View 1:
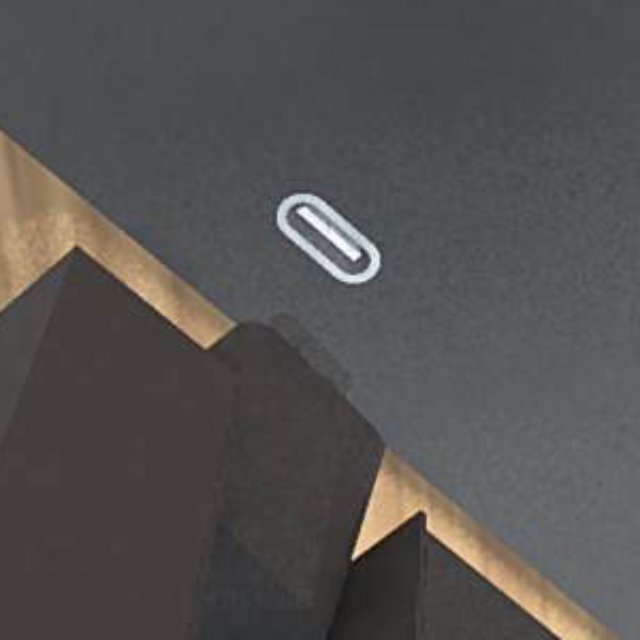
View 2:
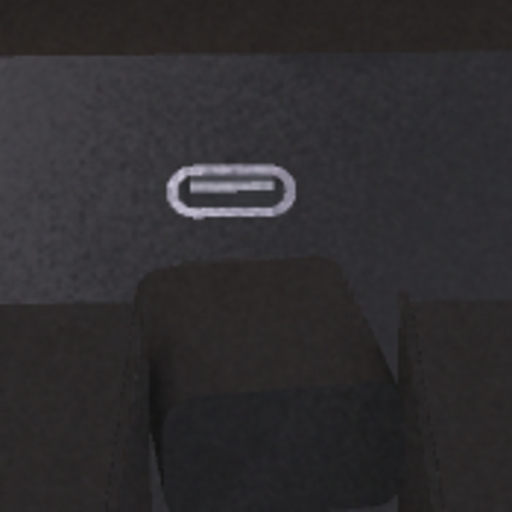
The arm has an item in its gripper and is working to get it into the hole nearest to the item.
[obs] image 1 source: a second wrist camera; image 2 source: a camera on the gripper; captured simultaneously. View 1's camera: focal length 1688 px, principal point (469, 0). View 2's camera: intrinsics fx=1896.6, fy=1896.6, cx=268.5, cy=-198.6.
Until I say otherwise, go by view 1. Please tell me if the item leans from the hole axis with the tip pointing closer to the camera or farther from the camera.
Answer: Farther
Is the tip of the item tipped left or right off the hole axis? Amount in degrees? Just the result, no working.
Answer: Right, 10°
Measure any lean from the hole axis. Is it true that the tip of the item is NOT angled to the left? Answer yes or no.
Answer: yes
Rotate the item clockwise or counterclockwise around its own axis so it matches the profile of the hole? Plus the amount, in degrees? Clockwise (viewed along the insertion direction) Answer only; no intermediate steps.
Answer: 0°
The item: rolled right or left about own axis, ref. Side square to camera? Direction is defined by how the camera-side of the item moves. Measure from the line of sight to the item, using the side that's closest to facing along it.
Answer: Right
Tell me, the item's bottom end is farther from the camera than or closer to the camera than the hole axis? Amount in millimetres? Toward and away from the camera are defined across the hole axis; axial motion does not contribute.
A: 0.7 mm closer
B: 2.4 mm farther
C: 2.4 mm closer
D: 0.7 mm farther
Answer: D
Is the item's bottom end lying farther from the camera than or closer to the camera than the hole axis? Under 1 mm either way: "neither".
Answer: neither
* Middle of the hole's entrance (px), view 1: (328, 238)
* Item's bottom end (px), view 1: (311, 352)
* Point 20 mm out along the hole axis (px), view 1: (316, 384)
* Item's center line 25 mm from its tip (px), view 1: (220, 574)
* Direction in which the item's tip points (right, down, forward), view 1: [0.14, -0.35, 0.93]
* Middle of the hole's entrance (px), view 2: (231, 191)
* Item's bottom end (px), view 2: (227, 273)
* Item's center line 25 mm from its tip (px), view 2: (281, 440)
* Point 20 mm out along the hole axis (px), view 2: (226, 319)
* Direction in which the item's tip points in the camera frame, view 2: [-0.15, -0.15, 0.98]
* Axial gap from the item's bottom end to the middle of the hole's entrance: 15.1 mm
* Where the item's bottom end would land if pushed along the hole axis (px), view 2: (231, 180)
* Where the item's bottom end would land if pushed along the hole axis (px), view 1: (321, 245)
